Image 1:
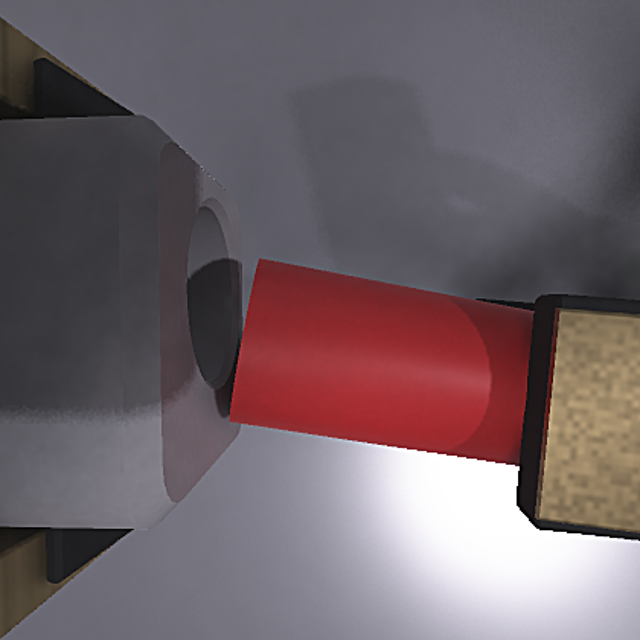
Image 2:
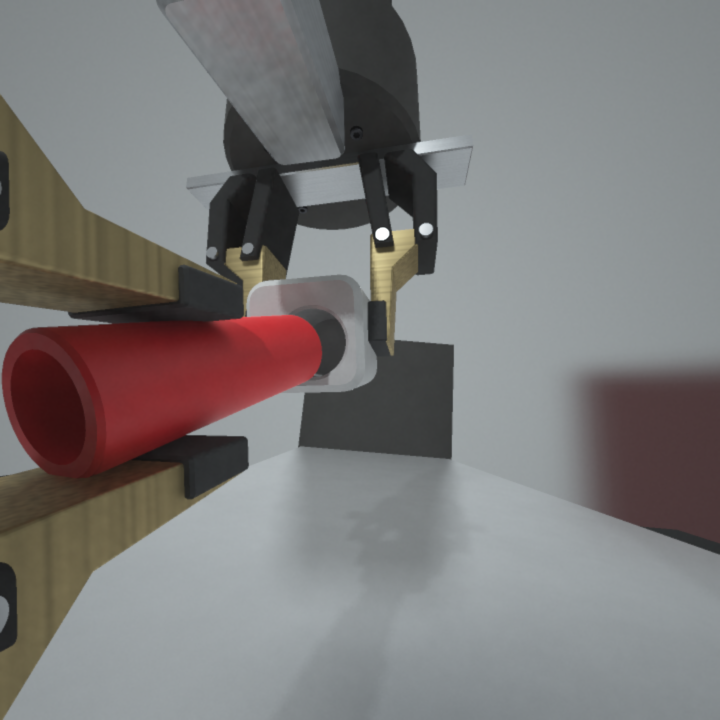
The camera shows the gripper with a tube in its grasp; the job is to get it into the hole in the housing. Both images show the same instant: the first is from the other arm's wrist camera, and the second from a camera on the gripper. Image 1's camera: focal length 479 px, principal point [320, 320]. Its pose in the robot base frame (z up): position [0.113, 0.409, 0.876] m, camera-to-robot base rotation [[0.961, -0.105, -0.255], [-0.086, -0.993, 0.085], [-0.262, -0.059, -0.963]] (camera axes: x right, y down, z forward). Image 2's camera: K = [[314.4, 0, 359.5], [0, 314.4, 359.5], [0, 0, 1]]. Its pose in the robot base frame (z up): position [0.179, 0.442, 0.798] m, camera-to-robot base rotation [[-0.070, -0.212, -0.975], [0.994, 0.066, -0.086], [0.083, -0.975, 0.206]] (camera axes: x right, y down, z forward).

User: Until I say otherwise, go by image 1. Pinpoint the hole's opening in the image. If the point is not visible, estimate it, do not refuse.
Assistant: [218, 294]
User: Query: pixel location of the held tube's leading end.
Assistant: [245, 339]
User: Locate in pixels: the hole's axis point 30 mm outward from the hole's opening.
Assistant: [461, 291]
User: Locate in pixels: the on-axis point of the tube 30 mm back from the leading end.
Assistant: [463, 377]
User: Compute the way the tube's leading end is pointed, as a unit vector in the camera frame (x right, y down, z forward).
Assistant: [-0.98, -0.18, -0.11]
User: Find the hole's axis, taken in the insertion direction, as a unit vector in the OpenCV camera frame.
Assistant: [-1.00, 0.01, 0.06]
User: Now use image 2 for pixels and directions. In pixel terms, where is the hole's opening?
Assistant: [311, 342]
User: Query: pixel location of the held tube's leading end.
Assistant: [290, 350]
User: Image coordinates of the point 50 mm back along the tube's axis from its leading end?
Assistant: [117, 391]
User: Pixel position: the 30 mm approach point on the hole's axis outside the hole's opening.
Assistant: [267, 333]
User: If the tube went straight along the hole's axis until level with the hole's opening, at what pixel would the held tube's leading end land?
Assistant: [293, 350]
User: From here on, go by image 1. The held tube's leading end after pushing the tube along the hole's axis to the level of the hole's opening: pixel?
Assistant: [224, 339]
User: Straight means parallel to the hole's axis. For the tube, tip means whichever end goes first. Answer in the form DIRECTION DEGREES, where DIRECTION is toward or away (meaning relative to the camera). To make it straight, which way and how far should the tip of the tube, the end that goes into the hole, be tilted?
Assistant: away 10
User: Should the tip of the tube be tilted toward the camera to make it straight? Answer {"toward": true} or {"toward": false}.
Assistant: {"toward": false}
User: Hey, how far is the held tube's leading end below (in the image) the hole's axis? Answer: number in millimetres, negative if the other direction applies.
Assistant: 5.7
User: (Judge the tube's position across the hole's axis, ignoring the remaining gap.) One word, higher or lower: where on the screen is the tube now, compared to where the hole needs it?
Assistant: lower
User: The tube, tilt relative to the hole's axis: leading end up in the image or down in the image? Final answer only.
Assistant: up
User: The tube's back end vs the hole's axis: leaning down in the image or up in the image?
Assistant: down
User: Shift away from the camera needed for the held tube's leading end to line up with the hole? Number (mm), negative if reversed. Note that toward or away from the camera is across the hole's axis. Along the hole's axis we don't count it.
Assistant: -2.3
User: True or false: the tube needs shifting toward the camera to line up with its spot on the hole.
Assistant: True
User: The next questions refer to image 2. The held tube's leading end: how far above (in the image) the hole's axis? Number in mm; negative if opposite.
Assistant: -3.3
